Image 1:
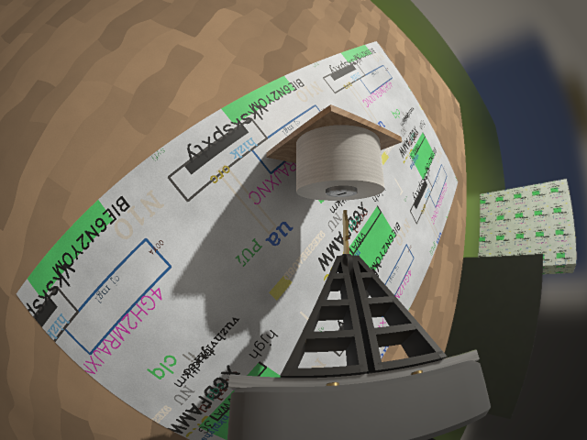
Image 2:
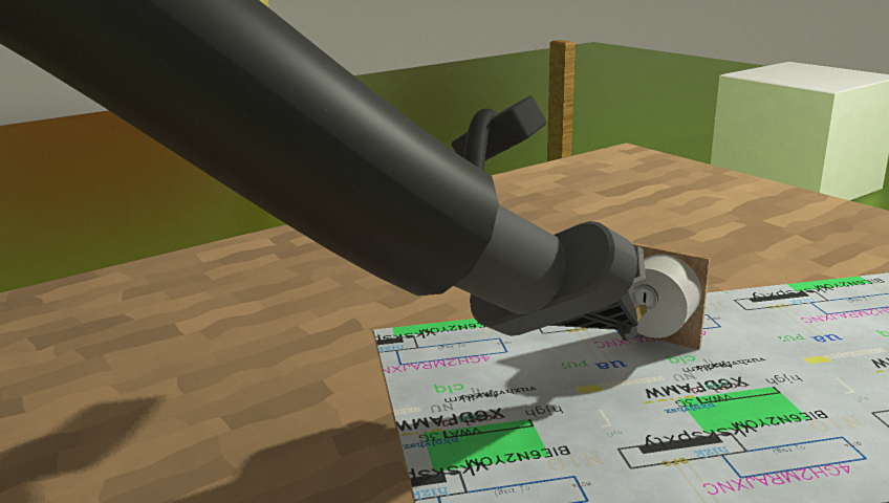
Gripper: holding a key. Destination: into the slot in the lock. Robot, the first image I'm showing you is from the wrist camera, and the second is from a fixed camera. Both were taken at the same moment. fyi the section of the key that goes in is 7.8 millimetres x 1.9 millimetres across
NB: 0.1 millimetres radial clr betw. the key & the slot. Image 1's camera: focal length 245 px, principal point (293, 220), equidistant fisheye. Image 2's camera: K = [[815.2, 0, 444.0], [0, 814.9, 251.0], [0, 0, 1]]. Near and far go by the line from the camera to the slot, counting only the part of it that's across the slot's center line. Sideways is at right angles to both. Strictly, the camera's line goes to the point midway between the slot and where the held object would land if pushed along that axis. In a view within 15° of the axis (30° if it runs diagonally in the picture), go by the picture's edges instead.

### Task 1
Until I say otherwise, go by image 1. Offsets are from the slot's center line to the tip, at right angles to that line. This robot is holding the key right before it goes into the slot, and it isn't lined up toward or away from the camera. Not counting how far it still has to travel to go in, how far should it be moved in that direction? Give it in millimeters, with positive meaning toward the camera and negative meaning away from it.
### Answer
+3.9 mm
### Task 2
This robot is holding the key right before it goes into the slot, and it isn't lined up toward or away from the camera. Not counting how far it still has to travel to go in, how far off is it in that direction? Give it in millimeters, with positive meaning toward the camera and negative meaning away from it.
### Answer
-3.9 mm
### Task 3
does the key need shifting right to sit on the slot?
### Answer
no
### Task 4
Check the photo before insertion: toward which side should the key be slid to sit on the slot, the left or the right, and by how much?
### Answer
The left, 1.7 mm
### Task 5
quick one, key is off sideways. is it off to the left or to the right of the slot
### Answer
to the right
